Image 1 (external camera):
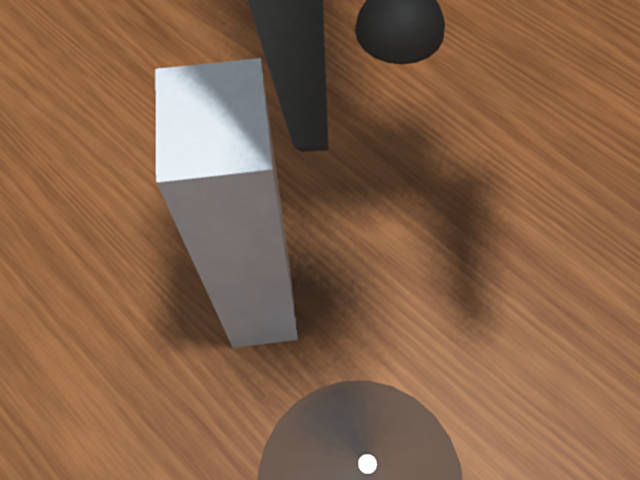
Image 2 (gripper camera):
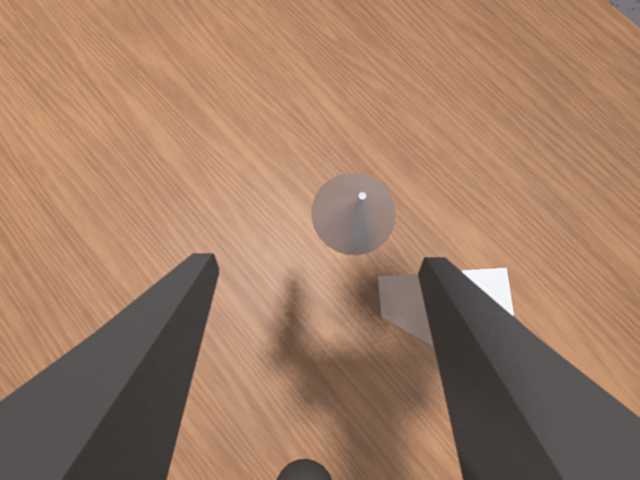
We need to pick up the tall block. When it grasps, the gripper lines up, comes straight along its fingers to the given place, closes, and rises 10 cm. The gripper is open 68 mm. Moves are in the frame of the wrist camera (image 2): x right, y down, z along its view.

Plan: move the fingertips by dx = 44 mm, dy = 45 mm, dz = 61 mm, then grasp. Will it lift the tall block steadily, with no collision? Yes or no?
No

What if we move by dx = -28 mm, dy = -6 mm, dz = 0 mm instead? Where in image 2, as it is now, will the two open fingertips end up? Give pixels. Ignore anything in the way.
[132, 244] and [336, 248]

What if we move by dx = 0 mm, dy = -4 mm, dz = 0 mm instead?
[217, 249] and [420, 252]
